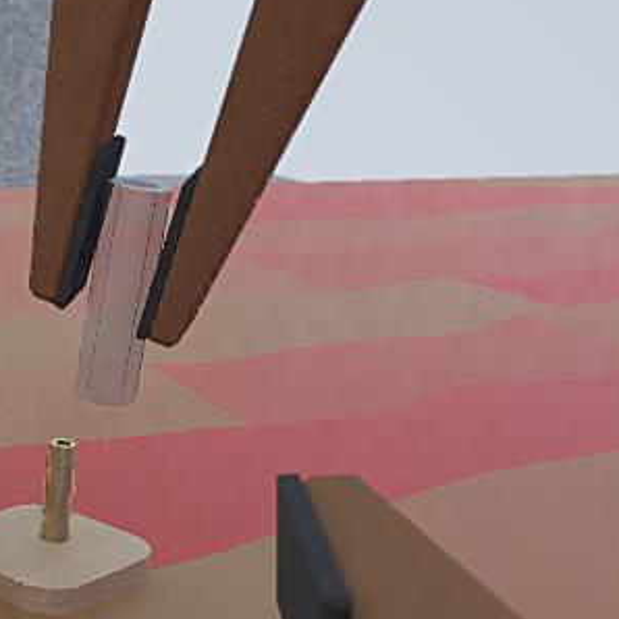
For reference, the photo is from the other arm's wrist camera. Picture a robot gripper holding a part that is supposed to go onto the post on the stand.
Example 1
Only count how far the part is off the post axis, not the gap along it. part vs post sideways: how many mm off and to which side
5.6 mm, right
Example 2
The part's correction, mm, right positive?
-5.6 mm
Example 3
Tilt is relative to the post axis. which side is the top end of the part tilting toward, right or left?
right
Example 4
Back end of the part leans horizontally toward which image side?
Right
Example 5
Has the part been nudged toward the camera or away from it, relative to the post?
Toward it
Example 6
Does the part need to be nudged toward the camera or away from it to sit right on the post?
Away from it
